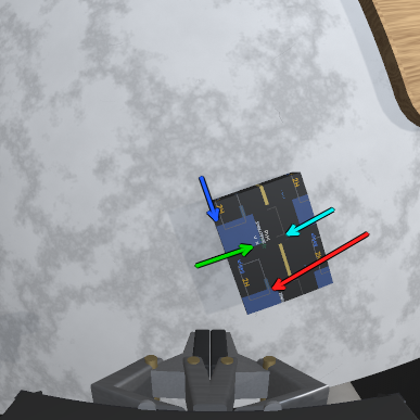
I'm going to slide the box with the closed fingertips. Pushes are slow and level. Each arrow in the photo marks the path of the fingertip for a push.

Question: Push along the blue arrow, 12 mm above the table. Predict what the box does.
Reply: It slides, and turns counterclockwise by about 15° (seen from above).
